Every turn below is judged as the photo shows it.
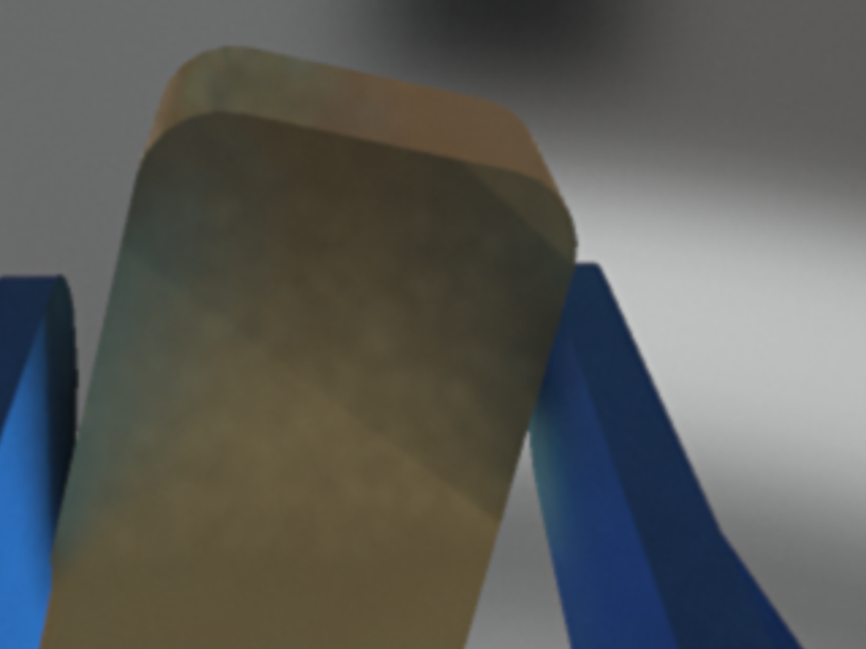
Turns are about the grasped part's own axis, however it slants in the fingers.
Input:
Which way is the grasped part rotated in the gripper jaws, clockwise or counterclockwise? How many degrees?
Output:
Clockwise, 13 deg
